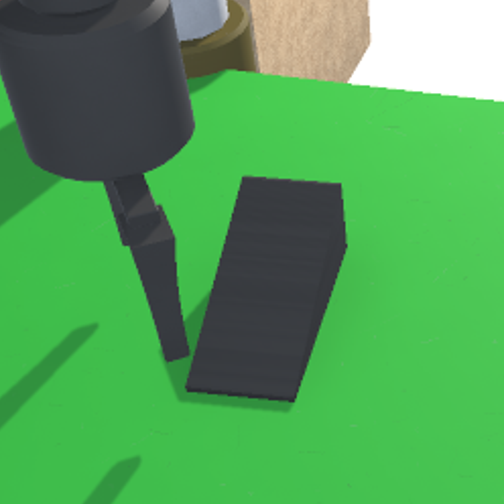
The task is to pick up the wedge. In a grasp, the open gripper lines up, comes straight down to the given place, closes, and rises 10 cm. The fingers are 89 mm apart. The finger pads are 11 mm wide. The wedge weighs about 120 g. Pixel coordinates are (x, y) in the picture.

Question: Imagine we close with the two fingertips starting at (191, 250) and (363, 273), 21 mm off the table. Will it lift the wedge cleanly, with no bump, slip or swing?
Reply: Yes
